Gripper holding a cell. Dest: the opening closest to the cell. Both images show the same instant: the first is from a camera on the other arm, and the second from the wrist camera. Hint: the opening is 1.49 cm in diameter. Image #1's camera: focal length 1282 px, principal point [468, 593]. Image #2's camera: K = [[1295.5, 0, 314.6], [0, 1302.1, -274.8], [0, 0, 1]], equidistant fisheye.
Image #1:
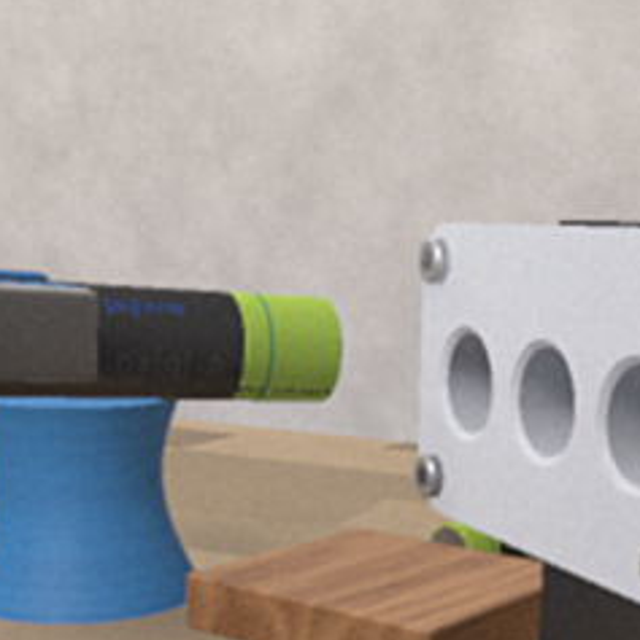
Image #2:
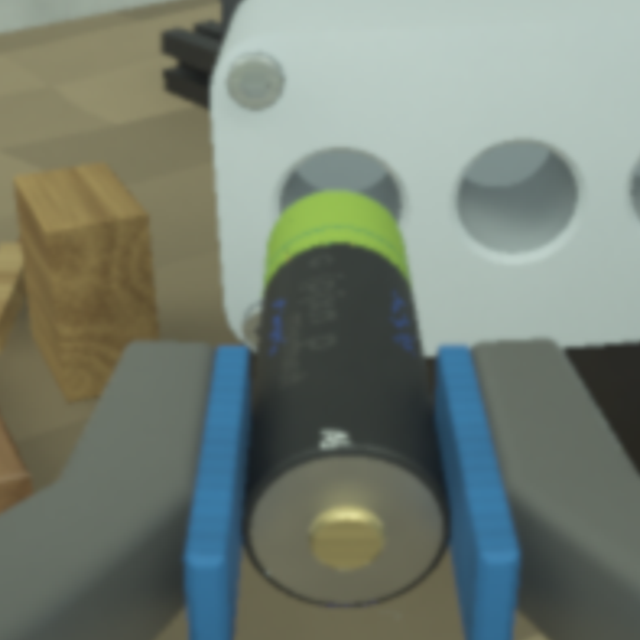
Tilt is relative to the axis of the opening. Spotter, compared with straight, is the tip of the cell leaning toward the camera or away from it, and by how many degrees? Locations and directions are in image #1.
Away from the camera, 2°

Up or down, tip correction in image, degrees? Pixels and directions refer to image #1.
Up 3°

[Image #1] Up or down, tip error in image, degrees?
Down 3°

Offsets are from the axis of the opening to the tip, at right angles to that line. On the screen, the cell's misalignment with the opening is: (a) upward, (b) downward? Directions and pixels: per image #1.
(a) upward

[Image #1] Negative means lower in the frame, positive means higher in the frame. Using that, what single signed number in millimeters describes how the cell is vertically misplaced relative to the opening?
+5 mm

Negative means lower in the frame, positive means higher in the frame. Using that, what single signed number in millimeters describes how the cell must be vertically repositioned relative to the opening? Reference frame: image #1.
-5 mm
